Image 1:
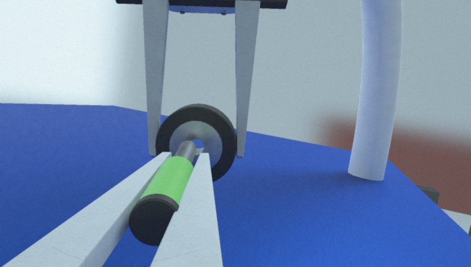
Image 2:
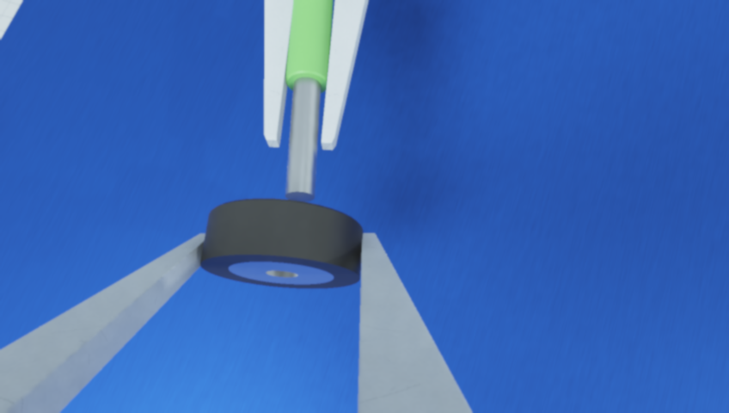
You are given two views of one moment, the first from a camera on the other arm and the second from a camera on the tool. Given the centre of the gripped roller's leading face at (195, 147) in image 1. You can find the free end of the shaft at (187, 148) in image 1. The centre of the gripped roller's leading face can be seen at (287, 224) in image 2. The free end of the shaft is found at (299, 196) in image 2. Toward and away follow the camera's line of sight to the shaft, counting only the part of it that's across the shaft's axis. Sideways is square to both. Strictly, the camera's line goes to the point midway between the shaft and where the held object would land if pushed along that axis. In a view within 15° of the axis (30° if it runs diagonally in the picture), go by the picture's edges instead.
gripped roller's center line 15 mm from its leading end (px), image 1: (198, 141)
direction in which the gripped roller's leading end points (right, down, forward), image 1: [-0.01, 0.20, -0.98]
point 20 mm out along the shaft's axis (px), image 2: (296, 254)
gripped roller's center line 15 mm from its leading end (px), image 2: (282, 268)
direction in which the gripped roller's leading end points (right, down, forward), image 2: [0.06, -0.94, 0.33]
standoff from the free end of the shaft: 9.2 mm
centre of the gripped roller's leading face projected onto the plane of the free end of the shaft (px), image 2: (289, 198)
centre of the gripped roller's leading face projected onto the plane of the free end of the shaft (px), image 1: (194, 151)
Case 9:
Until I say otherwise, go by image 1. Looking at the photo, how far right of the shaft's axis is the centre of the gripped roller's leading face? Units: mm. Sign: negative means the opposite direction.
4.1
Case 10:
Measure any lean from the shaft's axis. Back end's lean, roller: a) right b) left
a
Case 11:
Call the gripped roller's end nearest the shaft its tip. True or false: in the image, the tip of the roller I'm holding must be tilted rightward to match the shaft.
True
